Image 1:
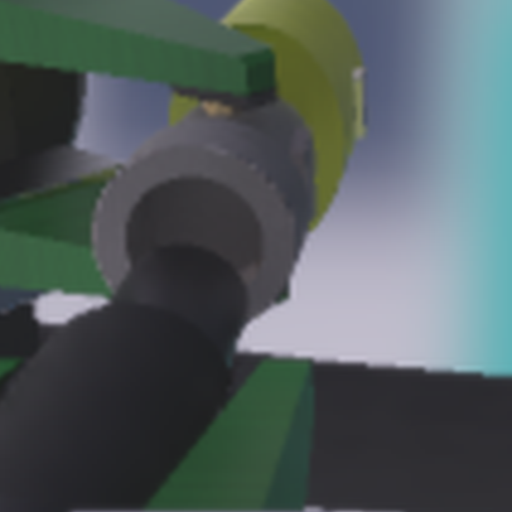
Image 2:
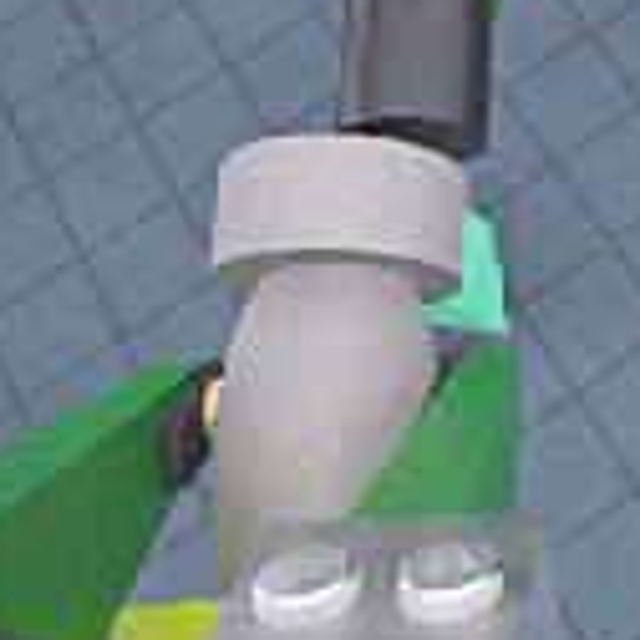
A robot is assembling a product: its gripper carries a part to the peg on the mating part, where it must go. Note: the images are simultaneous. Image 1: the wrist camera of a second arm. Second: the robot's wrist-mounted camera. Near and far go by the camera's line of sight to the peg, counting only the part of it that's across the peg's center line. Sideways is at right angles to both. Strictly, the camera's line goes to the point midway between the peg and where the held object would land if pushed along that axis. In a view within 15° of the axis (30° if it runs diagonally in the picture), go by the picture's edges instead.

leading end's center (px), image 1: (194, 242)
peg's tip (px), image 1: (185, 304)
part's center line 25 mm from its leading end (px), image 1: (236, 174)
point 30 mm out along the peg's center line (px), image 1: (235, 214)
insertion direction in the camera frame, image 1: [0.03, 0.29, -0.96]
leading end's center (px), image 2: (346, 174)
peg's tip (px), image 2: (412, 143)
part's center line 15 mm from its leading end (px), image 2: (335, 324)
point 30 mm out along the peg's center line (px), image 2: (394, 454)
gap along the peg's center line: 2.6 mm
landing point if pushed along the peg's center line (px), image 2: (348, 149)
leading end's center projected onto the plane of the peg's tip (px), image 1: (189, 250)
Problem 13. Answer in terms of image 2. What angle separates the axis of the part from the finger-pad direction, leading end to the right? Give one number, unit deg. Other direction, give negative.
0
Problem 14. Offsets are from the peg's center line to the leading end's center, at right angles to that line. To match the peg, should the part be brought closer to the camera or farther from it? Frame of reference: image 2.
Closer
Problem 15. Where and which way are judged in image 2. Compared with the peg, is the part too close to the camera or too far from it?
Too far
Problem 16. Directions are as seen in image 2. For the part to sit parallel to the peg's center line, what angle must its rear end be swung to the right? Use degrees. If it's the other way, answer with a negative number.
0
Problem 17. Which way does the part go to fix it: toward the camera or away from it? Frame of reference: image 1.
Away from the camera, 6.1 mm.
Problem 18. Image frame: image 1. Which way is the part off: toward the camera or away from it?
Toward the camera, 6.1 mm.
